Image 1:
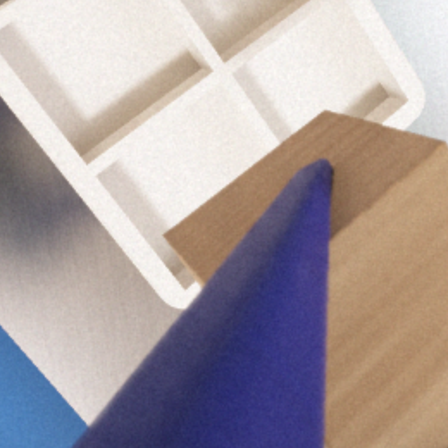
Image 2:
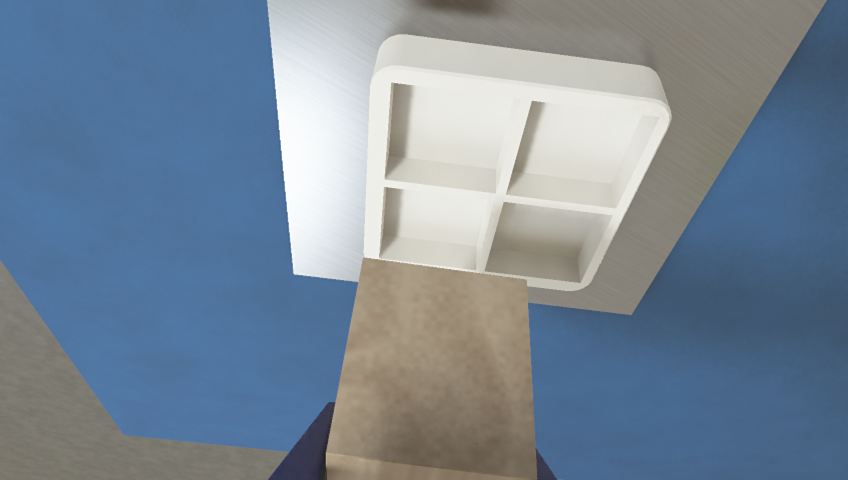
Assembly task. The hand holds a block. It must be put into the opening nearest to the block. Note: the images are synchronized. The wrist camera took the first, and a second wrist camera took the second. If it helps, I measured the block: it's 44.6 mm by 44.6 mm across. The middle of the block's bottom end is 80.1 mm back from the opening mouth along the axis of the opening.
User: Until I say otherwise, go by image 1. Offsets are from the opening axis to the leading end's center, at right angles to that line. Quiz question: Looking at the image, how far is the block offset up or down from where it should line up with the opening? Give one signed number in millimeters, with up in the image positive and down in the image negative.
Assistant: +1 mm

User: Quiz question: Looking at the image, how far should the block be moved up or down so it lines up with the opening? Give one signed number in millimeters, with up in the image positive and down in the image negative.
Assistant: -1 mm

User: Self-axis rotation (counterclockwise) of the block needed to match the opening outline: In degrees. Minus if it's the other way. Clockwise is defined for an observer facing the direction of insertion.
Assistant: 1.3
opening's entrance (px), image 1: (203, 185)
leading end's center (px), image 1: (298, 245)
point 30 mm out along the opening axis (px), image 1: (230, 205)
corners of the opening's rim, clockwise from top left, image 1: (95, 176), (221, 81), (299, 193), (184, 291)
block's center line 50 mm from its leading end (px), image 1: (402, 318)
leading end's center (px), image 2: (434, 315)
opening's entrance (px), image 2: (447, 142)
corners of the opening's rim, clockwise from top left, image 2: (391, 82), (520, 99), (496, 193), (384, 179)
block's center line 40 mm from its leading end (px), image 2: (424, 445)
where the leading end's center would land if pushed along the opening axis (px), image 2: (447, 145)
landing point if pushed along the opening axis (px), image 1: (207, 181)

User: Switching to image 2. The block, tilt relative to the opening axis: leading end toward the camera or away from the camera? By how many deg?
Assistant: 0.0°

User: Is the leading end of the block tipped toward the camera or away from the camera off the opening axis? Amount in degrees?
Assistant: 0.0°
